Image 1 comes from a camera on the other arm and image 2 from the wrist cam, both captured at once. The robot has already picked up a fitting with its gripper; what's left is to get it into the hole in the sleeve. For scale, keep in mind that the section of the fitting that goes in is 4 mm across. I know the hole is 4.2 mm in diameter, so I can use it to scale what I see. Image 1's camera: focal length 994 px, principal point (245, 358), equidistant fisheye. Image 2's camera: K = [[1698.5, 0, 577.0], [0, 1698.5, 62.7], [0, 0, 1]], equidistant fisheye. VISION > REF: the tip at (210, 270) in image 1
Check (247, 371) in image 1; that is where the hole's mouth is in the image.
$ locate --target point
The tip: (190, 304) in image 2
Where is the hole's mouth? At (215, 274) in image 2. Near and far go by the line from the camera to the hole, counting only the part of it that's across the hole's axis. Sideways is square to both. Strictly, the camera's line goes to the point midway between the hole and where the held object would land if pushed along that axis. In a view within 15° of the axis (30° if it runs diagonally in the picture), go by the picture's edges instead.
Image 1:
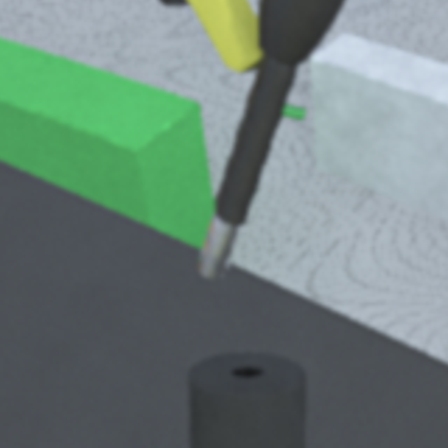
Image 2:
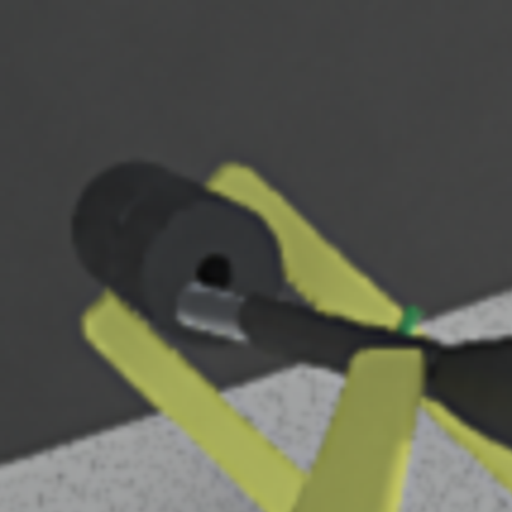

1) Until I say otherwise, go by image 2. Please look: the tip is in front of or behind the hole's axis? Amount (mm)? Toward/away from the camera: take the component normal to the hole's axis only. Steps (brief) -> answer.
Image 2: tip at (190, 304), hole at (215, 274)
Image 1: tip at (210, 270), hole at (247, 371)
Let g be the gap along the axis, d the offset away from image 2's camera, and s the offset downward in image 2
s ≈ 3.9 mm
In image 2 it looks -0.6 mm out along the axis: 0.38 g + 0.92 d - 0.03 s = -0.6
In image 1 it looks 13.6 mm out along the axis: 0.93 g - 0.35 d - 0.07 s = 13.6
Solving: g = 12.7 mm, d = -5.8 mm
Final answer: 5.8 mm in front
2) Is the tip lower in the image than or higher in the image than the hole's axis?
Lower
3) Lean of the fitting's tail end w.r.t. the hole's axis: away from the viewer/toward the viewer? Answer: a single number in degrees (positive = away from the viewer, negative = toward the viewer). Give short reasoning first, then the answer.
Tip at (190, 304)
30 mm back along its center line: (430, 369)
If it were straight, that would be at (307, 381)
The difference has a component of 114.6 px away from the viewer
At about 10.56 px/mm, that's 114.6 / 10.56 = 10.9 mm
Its tail end leans asin(10.9 / 30) = 21° that way, so its tip points toward the viewer
Final answer: 21
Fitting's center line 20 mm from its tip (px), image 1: (252, 144)
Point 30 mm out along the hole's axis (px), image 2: (325, 339)
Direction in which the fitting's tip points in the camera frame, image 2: [-0.83, -0.10, 0.55]
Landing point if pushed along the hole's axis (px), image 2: (151, 278)
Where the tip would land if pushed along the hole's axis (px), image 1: (211, 358)
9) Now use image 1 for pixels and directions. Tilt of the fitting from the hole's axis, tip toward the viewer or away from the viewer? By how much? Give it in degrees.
19° away
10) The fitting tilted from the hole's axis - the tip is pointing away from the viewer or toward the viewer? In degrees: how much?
19° away
